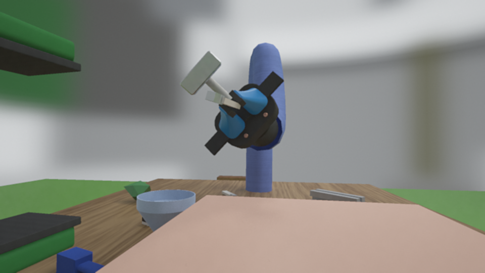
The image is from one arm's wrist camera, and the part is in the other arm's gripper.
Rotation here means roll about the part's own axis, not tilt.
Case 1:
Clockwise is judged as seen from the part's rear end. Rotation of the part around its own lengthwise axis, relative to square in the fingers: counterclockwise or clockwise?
Clockwise

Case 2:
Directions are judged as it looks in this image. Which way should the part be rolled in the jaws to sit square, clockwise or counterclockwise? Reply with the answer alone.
Clockwise

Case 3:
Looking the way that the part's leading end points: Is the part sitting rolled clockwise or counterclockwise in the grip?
Clockwise
